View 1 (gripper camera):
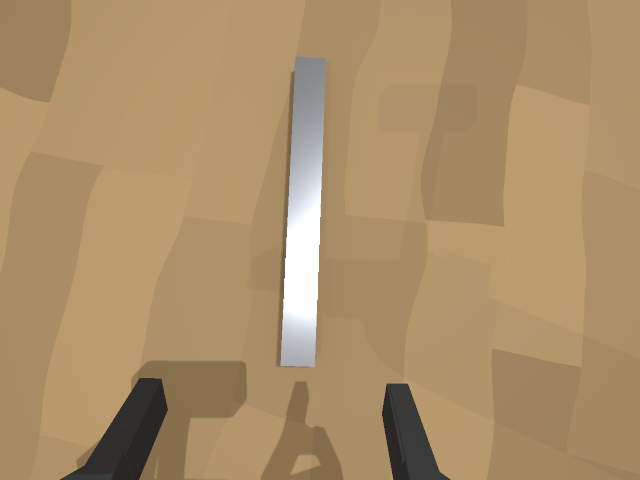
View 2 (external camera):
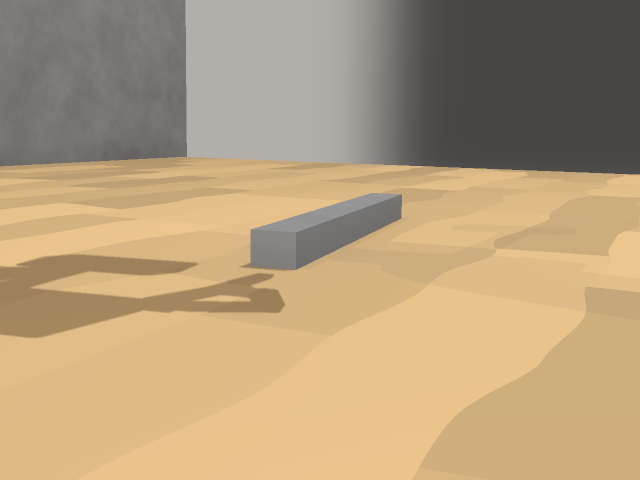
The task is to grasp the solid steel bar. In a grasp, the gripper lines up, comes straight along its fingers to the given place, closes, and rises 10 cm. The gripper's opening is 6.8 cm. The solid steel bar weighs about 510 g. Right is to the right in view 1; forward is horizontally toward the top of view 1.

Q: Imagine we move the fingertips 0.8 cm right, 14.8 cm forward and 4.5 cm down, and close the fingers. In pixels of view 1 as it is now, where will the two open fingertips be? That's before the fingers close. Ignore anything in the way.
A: [235, 46] and [376, 52]

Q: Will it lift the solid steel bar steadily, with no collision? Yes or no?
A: No

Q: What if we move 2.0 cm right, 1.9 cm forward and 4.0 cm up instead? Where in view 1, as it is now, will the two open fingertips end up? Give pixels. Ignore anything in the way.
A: [195, 349] and [509, 356]
